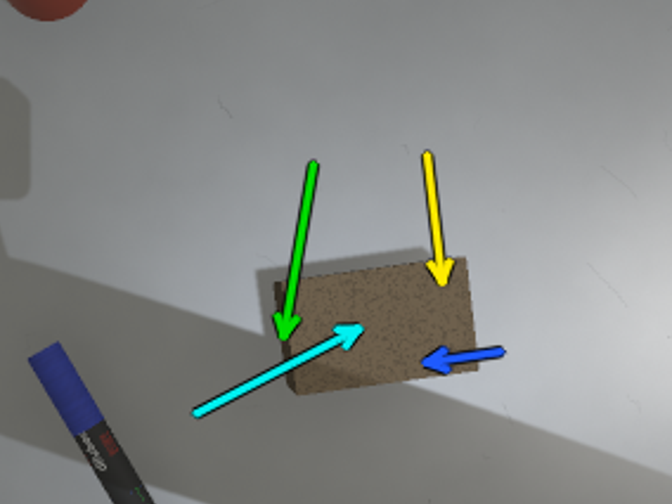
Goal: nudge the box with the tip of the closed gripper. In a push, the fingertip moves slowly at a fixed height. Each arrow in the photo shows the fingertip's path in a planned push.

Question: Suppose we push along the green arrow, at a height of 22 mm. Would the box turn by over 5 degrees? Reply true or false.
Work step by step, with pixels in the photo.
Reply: The push goes from (313, 164) to (283, 335).
In the photo, it goes mostly down.
The center of mass is at (370, 324).
The push's line passes left of the center of mass.
Pushing down, left of the center of mass, turns it counterclockwise.
Answer: true
